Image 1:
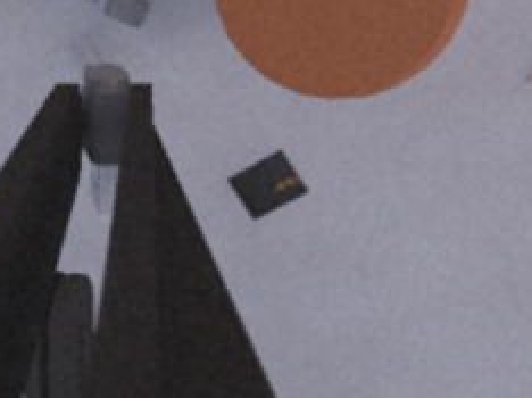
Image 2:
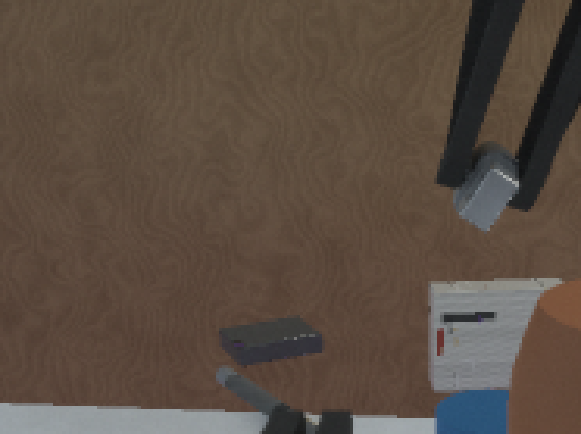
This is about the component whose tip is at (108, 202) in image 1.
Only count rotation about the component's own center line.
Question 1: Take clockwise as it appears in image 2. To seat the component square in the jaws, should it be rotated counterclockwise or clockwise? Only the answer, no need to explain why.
counterclockwise
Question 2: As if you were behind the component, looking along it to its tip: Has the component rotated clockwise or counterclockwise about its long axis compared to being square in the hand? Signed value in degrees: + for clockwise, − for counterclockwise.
-15
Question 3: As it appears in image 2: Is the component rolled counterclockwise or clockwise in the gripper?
clockwise
